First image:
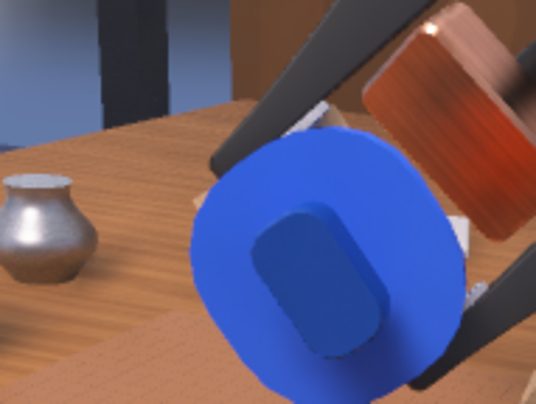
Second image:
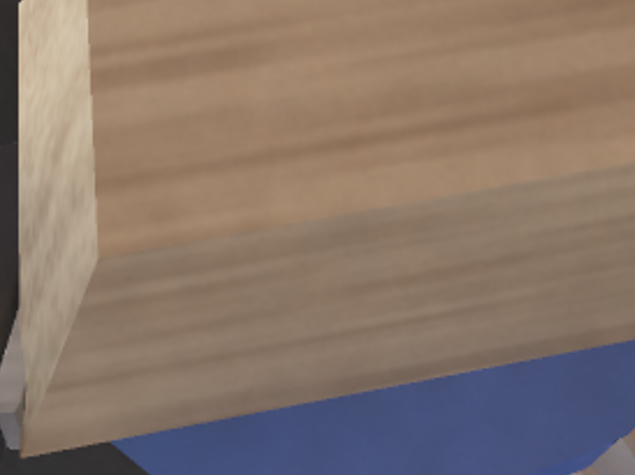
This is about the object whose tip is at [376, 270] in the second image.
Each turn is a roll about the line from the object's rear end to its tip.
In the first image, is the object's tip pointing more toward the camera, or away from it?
toward
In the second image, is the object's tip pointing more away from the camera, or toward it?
away
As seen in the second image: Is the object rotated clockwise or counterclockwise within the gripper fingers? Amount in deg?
9° counterclockwise
